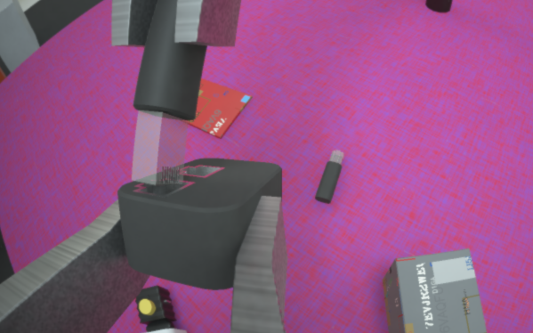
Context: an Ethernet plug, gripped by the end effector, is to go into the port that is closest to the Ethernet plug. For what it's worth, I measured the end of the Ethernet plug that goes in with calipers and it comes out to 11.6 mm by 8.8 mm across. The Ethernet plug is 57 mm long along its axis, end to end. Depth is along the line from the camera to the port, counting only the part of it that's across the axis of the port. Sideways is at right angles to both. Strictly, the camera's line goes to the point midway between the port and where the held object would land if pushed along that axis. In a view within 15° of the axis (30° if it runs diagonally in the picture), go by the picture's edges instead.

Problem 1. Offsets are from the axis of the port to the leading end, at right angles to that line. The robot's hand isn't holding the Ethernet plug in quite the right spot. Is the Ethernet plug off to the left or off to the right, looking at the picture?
It's off to the left.
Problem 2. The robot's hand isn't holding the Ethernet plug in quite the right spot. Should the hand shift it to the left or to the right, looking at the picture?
It should shift it to the right.
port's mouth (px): (165, 186)
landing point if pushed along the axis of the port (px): (158, 188)
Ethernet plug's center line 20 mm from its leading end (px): (168, 92)
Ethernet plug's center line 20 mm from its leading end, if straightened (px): (157, 90)
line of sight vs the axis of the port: 75.0 deg
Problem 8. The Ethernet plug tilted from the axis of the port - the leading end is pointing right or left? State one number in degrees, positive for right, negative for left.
-6.9
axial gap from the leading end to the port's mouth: 1.3 mm
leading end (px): (158, 183)
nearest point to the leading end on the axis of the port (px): (165, 181)
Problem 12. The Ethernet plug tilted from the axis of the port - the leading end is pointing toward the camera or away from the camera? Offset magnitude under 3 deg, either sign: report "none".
toward
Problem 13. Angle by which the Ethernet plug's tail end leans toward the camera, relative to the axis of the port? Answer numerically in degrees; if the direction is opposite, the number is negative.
-8.6
